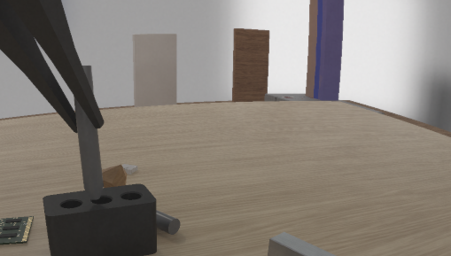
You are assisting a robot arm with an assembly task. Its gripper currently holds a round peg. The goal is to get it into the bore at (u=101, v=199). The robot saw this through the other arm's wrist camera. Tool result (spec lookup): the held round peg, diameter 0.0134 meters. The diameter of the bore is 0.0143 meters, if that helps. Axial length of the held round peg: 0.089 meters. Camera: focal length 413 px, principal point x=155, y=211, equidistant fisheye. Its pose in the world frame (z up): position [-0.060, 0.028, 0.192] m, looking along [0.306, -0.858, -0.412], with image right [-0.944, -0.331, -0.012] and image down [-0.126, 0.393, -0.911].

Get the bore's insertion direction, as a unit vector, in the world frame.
[0.00, 0.00, -1.00]
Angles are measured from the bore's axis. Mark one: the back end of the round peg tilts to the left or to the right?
left
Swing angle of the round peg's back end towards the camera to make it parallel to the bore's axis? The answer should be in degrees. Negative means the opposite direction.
+8
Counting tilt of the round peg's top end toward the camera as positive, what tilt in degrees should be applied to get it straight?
8°
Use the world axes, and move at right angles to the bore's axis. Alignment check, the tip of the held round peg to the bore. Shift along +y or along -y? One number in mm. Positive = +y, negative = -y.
-8.1
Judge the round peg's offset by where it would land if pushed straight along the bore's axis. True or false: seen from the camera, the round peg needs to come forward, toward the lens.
False
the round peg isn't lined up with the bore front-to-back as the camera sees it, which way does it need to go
back, away from the camera
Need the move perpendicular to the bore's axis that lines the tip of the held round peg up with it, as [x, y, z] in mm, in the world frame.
[-0.5, -8.1, 0.0]
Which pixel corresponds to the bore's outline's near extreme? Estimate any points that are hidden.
x=101, y=203
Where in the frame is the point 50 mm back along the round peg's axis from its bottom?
x=86, y=125
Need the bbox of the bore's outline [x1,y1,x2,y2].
[91, 195, 111, 203]
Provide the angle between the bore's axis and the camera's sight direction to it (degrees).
68°
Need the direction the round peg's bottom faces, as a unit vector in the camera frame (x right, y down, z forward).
[0.08, 0.96, 0.28]
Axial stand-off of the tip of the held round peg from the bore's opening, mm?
3.8 mm
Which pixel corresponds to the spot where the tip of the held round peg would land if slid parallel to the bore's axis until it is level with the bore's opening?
x=95, y=203
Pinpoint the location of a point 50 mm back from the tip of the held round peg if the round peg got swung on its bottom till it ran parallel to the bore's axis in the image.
x=90, y=126
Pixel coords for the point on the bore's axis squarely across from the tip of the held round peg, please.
x=101, y=194
